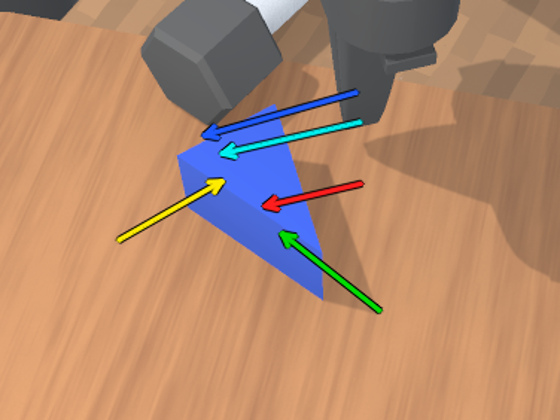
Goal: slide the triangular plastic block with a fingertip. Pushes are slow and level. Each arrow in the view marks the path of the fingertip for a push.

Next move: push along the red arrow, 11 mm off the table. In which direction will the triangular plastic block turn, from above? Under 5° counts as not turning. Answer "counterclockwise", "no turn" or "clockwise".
no turn
